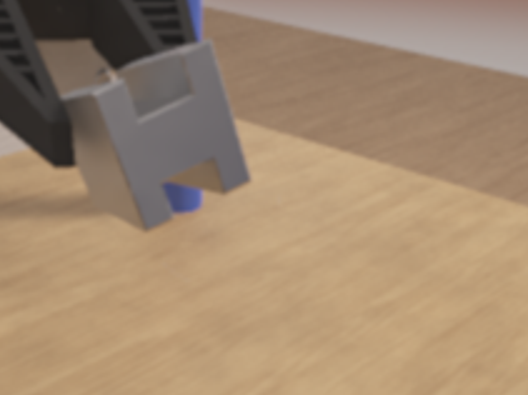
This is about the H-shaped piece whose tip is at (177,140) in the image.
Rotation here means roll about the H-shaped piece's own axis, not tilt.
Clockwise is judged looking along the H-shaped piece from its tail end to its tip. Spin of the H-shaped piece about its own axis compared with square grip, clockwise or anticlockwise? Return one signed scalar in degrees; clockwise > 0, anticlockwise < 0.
+18
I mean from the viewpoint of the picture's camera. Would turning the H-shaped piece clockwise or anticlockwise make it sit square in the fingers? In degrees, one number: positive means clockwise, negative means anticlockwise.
+18
